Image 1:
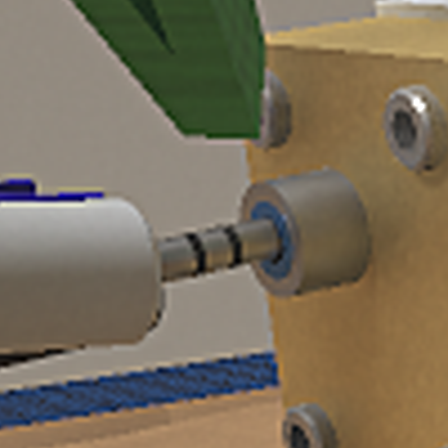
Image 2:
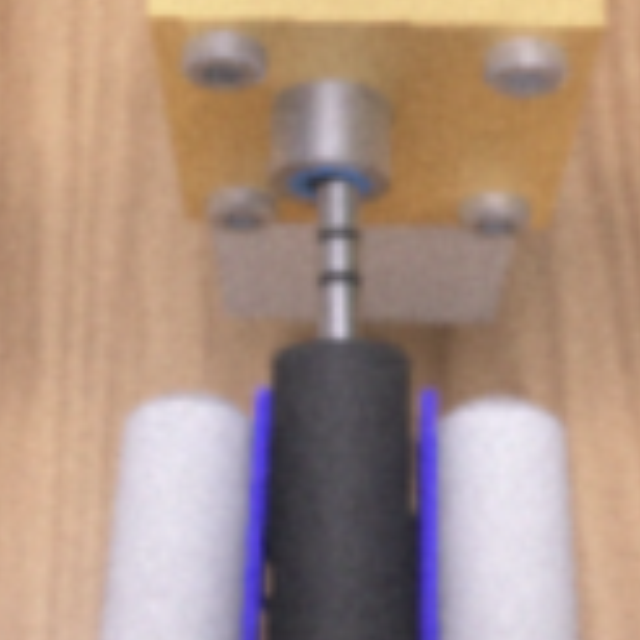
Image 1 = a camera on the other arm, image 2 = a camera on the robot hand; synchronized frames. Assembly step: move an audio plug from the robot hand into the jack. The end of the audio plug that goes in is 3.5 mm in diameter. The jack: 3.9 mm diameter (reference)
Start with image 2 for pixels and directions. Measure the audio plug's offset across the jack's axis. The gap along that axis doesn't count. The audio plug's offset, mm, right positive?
1 mm

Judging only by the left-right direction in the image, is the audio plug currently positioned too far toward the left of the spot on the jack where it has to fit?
No

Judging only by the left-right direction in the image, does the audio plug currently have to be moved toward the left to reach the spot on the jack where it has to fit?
Yes

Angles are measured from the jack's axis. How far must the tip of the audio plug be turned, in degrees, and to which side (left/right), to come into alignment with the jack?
2 degrees, right
